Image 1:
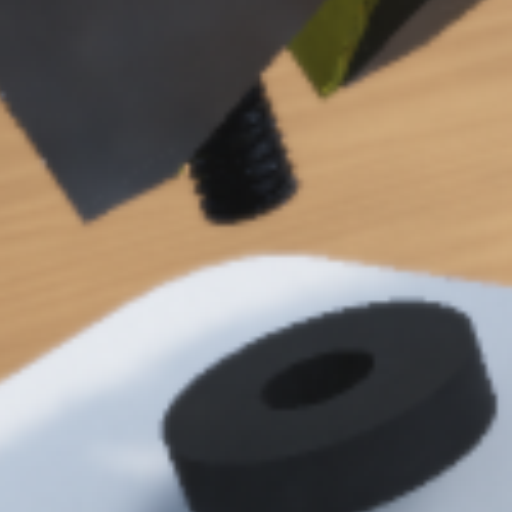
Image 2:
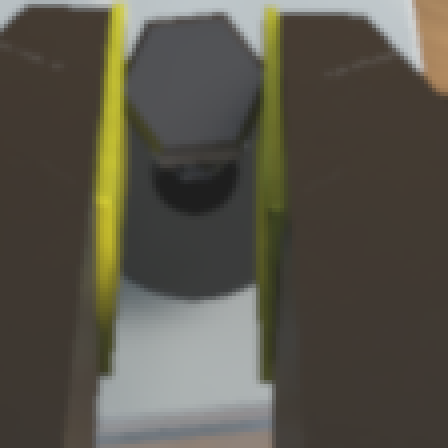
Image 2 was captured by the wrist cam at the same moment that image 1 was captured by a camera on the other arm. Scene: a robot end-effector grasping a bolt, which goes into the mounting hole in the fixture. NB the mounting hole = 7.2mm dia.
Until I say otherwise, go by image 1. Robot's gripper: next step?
It's lined up and straight, so push it straight in.
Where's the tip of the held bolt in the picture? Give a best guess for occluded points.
(252, 203)
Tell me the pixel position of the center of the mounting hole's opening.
(316, 379)
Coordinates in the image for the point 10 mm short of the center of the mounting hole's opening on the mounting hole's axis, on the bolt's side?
(262, 223)
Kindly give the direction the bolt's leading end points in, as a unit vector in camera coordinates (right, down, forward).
[0.30, 0.78, 0.55]
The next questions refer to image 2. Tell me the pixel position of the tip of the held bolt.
(193, 142)
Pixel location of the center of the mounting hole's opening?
(194, 171)
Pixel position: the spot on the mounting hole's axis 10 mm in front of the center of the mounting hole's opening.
(194, 148)
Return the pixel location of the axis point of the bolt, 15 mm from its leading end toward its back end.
(193, 101)
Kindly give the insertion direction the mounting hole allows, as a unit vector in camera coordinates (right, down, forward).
[0.04, 0.31, 0.95]
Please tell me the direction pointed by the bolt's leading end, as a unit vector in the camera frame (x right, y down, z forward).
[0.04, 0.31, 0.95]
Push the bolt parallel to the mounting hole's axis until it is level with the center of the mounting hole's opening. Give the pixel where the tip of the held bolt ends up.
(193, 168)
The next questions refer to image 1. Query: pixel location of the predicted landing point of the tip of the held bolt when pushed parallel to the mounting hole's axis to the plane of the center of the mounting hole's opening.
(313, 379)
